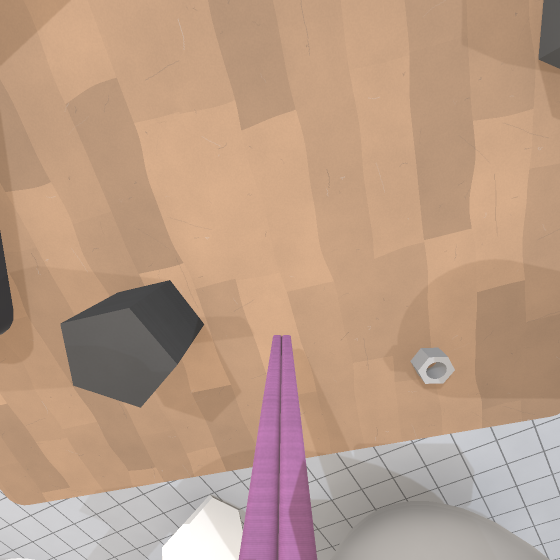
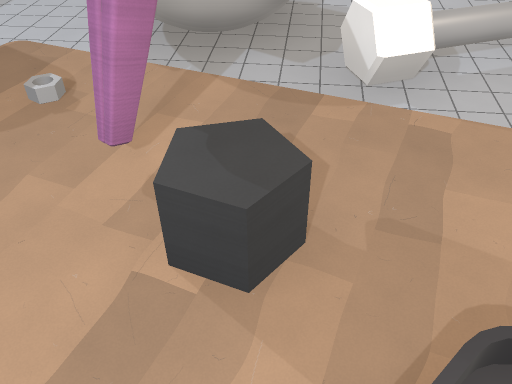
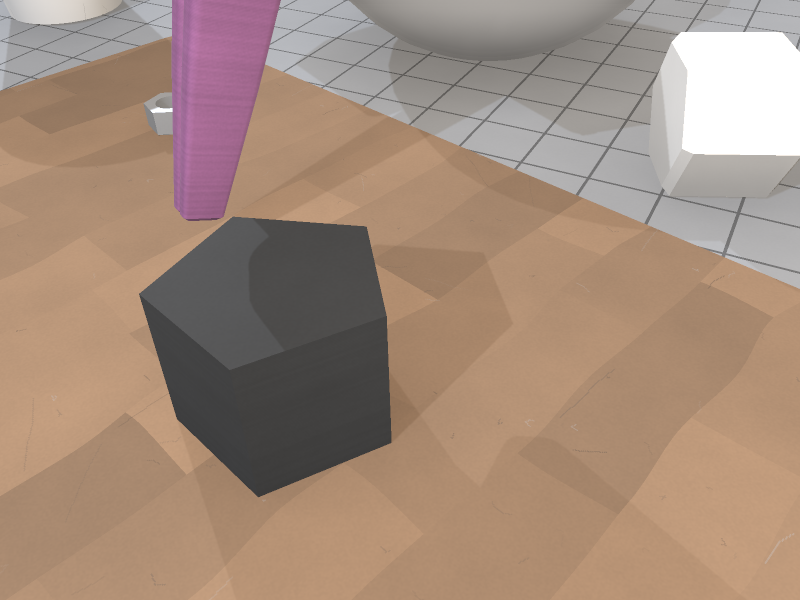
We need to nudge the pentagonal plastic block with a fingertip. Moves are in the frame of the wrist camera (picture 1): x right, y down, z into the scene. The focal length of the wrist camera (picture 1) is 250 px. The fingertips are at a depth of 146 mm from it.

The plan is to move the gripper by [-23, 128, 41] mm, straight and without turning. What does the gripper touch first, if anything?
Nothing
